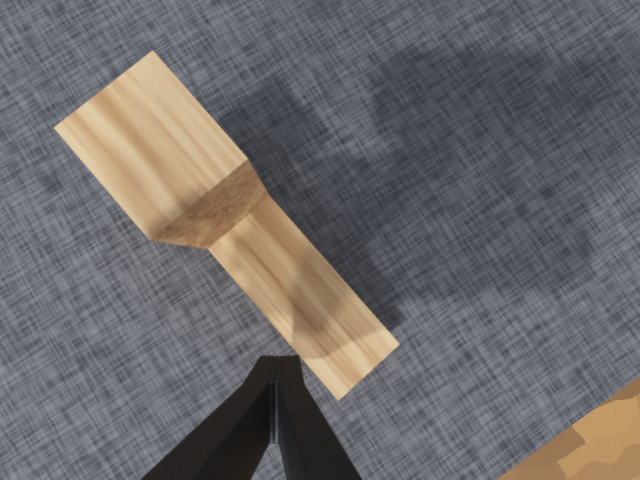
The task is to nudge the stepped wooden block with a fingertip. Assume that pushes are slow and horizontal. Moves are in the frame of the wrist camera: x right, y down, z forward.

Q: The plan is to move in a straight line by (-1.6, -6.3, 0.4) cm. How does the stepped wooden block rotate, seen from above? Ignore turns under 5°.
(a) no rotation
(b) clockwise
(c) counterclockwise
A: a
